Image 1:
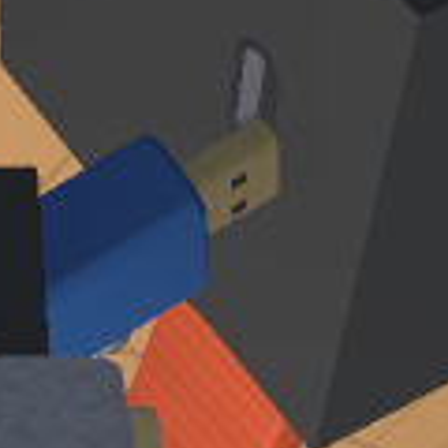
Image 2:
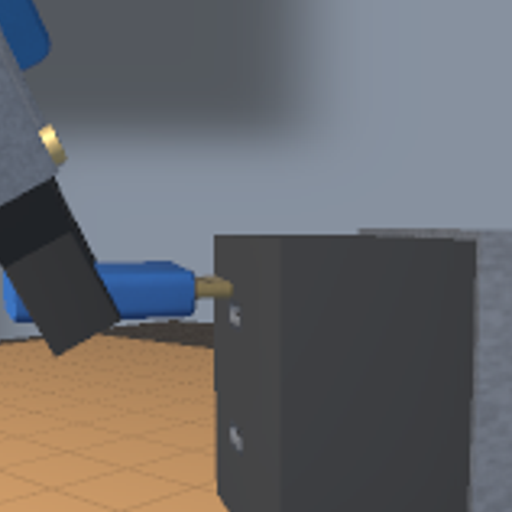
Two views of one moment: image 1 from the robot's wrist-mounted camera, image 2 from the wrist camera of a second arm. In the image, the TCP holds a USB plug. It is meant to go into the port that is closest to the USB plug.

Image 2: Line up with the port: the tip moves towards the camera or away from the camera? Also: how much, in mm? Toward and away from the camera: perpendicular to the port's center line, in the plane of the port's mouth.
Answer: away, 0.4 mm
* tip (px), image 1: [270, 155]
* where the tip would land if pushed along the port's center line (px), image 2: [235, 286]
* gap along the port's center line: 1.8 mm
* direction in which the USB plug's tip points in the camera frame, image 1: [0.85, -0.51, 0.07]
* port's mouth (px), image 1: [253, 99]
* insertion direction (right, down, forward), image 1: [0.88, -0.41, 0.22]
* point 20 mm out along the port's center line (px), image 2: [110, 318]

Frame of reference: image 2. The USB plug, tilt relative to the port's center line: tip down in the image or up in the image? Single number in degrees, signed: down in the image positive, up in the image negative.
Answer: -1
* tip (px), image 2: [223, 286]

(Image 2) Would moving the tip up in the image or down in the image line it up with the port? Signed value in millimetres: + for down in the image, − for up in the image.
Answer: 4.6

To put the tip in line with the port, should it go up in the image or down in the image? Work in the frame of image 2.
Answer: down
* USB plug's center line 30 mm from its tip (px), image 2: [37, 292]
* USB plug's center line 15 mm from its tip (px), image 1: [76, 272]
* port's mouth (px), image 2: [235, 315]
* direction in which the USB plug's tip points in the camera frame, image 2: [0.86, -0.03, 0.50]
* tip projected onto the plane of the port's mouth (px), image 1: [293, 144]

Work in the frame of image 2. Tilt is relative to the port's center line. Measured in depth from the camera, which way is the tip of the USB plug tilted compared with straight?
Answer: Away from the camera
